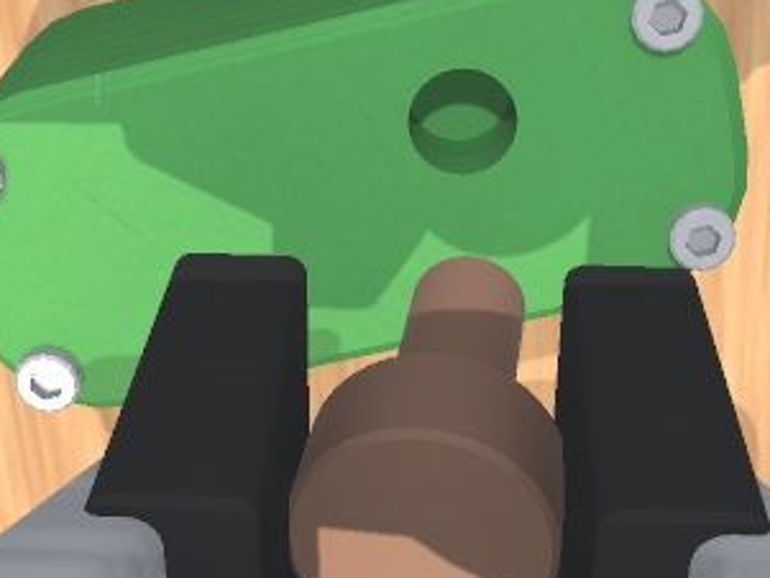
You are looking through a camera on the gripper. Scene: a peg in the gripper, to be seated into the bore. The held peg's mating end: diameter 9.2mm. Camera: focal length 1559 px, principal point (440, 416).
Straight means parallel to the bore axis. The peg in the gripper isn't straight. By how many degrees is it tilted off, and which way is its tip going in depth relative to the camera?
5°, tip toward the camera
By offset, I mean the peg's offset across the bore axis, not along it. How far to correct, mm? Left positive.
-1 mm
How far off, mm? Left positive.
1 mm
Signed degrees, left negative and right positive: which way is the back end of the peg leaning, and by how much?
-9°
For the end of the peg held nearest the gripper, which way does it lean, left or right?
left
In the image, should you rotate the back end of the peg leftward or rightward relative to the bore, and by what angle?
Rightward, 9°
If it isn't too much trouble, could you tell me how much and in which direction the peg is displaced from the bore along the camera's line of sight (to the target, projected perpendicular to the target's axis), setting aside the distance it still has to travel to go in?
10 mm away from the camera
